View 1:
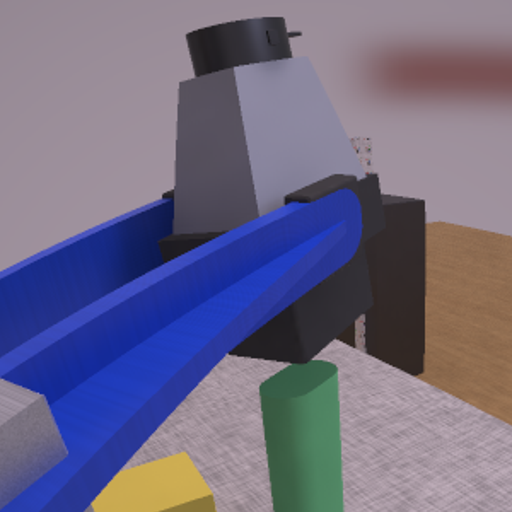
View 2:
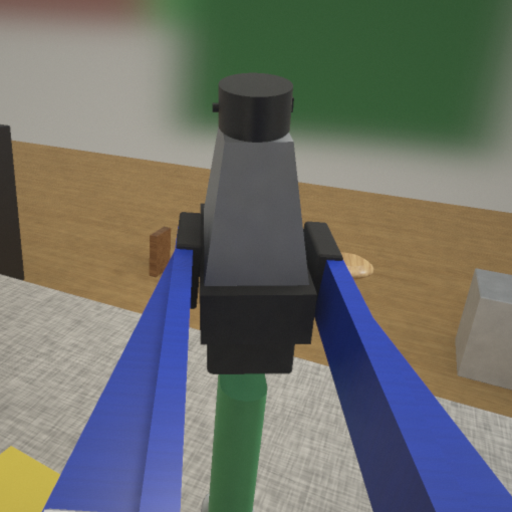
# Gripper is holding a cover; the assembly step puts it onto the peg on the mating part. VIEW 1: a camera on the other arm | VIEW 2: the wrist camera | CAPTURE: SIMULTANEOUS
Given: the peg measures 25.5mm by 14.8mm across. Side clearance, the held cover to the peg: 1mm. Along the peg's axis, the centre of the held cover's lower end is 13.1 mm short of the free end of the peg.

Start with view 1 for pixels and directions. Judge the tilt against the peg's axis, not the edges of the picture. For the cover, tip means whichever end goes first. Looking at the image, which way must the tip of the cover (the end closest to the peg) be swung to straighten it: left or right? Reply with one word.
left

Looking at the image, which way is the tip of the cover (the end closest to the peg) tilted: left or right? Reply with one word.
right

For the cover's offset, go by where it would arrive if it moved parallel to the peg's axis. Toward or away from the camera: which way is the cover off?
Away from the camera

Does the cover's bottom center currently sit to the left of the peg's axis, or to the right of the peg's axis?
Right

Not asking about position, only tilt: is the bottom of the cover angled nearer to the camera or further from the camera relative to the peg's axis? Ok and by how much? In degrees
4° further

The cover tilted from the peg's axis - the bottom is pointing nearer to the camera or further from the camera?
Further
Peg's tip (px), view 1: (299, 377)
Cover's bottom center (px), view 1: (303, 327)
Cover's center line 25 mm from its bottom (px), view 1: (283, 237)
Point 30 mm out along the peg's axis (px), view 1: (290, 268)
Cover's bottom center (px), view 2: (245, 335)
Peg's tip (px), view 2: (242, 375)
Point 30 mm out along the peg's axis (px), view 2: (250, 292)
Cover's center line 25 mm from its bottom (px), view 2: (248, 268)
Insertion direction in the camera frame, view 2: [-0.04, 0.93, 0.38]
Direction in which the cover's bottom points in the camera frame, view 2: [0.02, 0.87, 0.50]
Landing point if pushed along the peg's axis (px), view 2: (242, 369)
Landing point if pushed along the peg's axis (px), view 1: (306, 373)

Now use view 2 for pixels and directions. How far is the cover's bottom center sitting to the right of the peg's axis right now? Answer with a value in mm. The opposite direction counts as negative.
-0.3

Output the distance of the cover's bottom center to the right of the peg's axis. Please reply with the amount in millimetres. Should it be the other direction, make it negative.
-0.3
